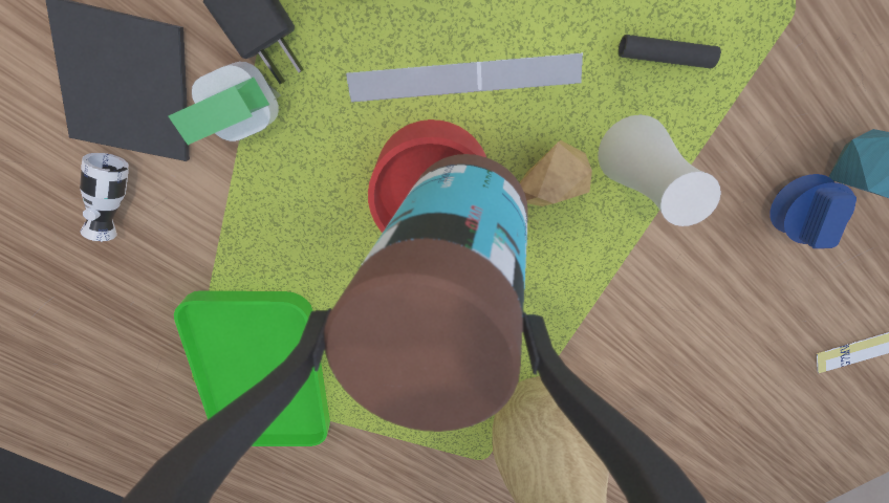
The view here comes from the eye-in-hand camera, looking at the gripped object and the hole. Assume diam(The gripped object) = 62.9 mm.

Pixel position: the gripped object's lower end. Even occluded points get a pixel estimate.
[468, 210]
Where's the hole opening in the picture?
[431, 200]
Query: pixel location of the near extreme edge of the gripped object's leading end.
[468, 157]
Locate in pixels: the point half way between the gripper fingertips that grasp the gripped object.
[428, 317]
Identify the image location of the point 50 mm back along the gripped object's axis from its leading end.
[454, 254]
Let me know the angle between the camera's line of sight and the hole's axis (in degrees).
23°
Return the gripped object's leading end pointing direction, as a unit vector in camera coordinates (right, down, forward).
[0.16, -0.47, 0.87]
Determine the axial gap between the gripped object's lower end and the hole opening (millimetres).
12.5 mm
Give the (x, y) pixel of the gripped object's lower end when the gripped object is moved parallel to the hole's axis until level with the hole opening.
[467, 201]
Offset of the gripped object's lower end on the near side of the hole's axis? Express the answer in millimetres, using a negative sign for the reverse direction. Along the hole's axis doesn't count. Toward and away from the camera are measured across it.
-1.4
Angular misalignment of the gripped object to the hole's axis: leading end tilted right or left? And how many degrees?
Right, 10°
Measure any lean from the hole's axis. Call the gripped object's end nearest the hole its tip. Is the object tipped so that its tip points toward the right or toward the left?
Its tip points toward the right.
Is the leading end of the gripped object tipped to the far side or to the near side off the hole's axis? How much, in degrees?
Far side, 1°
